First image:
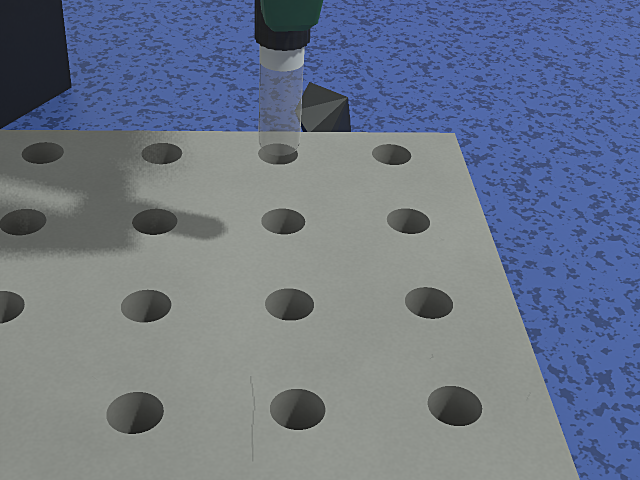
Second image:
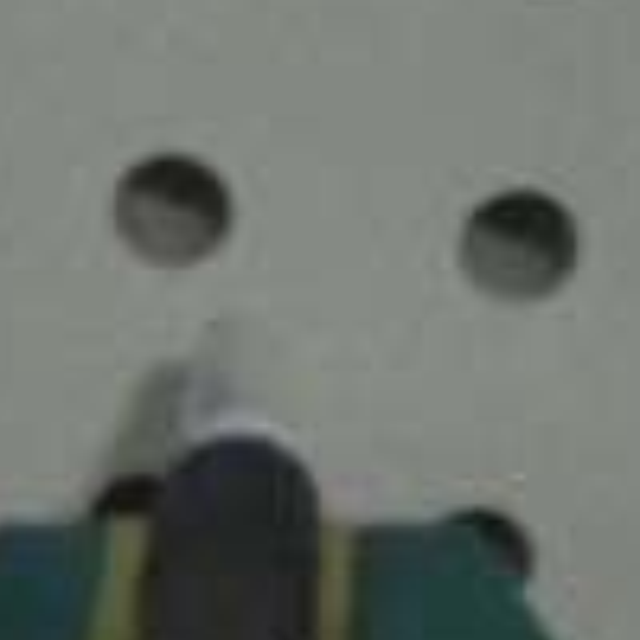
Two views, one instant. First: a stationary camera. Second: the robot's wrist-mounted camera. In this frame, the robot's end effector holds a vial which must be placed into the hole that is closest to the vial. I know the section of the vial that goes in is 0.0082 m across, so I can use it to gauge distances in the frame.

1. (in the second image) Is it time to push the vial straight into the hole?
Not yet. Shift the vial 7.4 mm to the left and 1.5 mm toward the viewer. Then push it straight in.
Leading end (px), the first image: (279, 145)
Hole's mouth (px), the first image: (283, 221)
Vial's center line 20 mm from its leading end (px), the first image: (281, 53)
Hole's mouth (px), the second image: (172, 211)
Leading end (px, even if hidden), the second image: (251, 360)
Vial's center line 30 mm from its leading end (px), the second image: (233, 563)
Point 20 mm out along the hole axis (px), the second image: (153, 305)
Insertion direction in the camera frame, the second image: [0.01, -0.28, 0.96]
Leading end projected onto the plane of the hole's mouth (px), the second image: (261, 242)
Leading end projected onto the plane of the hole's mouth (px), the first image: (276, 241)
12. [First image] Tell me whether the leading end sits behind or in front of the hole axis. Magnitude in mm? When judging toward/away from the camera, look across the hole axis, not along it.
In front, 7.4 mm
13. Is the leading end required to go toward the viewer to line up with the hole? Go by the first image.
No
